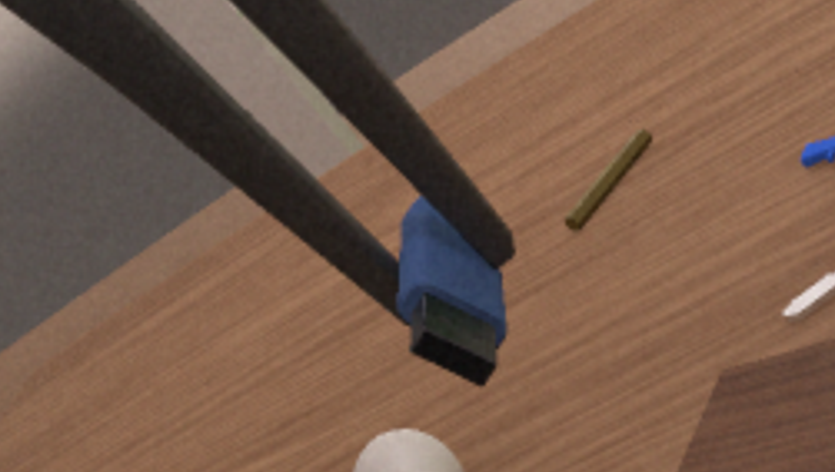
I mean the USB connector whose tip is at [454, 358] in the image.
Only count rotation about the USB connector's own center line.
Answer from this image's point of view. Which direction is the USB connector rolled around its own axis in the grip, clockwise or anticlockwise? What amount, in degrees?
21 deg anticlockwise
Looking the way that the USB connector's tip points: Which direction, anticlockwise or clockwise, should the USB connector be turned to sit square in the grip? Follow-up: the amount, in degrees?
21 deg anticlockwise
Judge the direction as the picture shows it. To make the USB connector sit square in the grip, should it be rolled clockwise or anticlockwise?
Clockwise
